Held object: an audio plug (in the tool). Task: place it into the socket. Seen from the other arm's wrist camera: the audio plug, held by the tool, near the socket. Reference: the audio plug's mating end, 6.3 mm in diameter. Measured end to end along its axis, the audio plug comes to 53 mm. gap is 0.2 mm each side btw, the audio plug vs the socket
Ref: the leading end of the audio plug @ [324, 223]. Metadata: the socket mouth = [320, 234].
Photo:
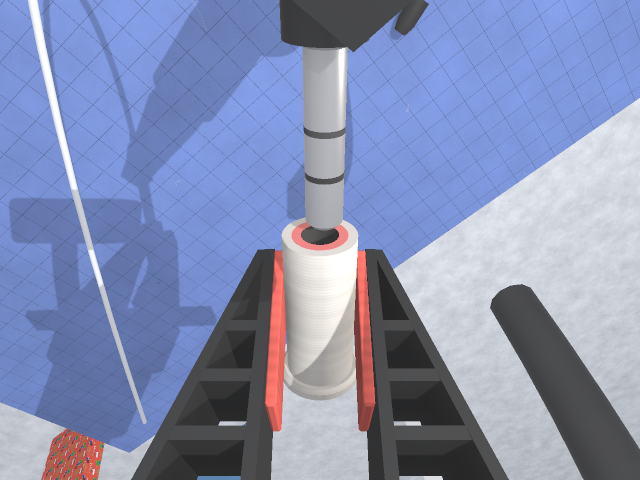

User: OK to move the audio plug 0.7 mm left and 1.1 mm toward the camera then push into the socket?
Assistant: No. That move goes the wrong way. Move the audio plug 0.7 mm left and 1.1 mm away from the camera. Then guide it straight in.
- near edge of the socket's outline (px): [319, 245]
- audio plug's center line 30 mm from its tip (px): [325, 37]
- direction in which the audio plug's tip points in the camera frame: [0.00, 0.84, 0.55]
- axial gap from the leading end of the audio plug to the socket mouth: 2.9 mm
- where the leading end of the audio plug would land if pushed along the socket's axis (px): [324, 238]
